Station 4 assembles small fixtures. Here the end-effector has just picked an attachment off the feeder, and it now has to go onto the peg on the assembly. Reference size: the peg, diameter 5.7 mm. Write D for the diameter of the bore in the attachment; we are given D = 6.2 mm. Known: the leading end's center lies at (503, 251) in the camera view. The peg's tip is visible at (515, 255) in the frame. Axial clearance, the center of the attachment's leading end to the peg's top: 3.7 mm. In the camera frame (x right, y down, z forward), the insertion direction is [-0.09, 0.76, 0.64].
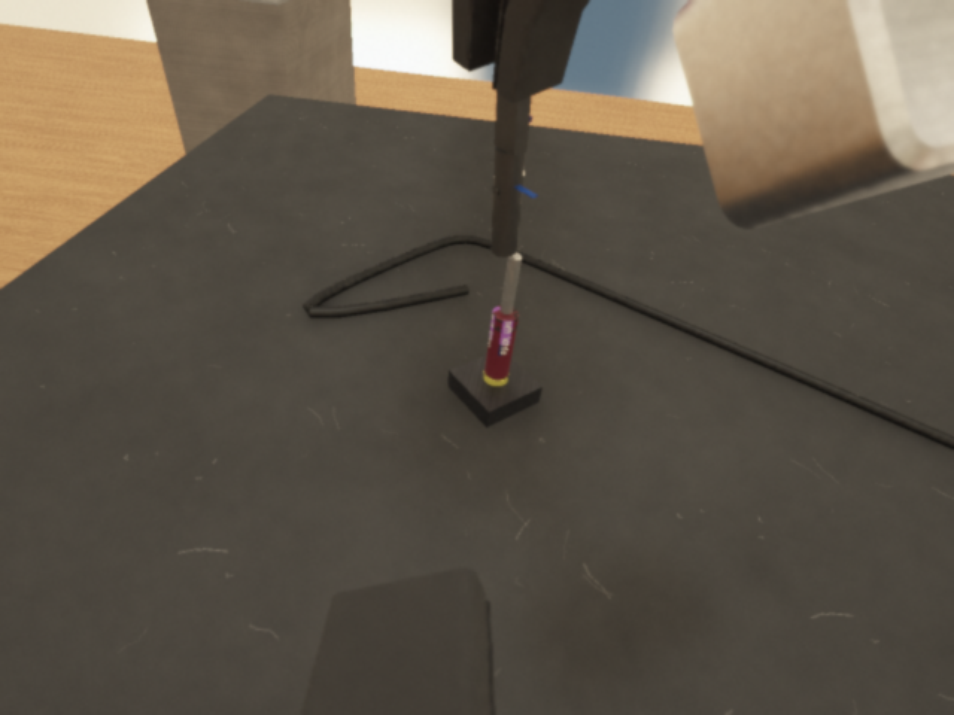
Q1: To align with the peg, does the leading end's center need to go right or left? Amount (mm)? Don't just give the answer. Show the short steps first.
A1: Leading end at (503, 251), peg at (515, 255)
Gap along the axis ≈ 3.7 mm
Pushed straight on, it lands at (502, 259)
Its miss has a component of 11.8 px left
Scale that way ≈ 2.44 px/mm
Offset = 11.8 / 2.44 = 4.8 mm
Answer: 4.8 mm right
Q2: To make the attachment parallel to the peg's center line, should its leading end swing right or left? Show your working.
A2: Leading end at (503, 251)
50 mm back along its center line: (512, 122)
If it were straight, that would be at (522, 121)
The difference has a component of 10.1 px left
At about 2.94 px/mm, that's 10.1 / 2.94 = 3.4 mm
Its top leans asin(3.4 / 50) = 4° that way, so its leading end points right
Answer: Left
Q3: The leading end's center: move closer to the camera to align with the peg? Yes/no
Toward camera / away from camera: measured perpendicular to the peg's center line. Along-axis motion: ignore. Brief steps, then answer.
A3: Leading end at (503, 251), peg at (515, 255)
Gap along the axis ≈ 3.7 mm
Pushed straight on, it lands at (502, 259)
Its miss has a component of 5.9 px closer to the camera
Scale that way ≈ 1.2 px/mm
Offset = 5.9 / 1.2 = 4.9 mm
Answer: No
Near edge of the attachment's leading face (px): (502, 257)
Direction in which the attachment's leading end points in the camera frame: [-0.02, 0.74, 0.68]
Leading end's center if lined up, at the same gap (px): (516, 247)
